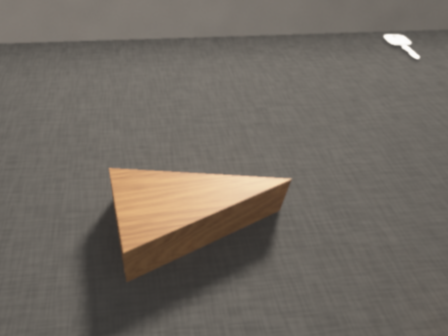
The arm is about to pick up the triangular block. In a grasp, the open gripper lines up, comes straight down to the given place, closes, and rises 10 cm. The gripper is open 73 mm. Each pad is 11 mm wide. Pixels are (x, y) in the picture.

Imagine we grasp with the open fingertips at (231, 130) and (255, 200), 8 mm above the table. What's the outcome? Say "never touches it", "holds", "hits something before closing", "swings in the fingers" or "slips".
hits something before closing
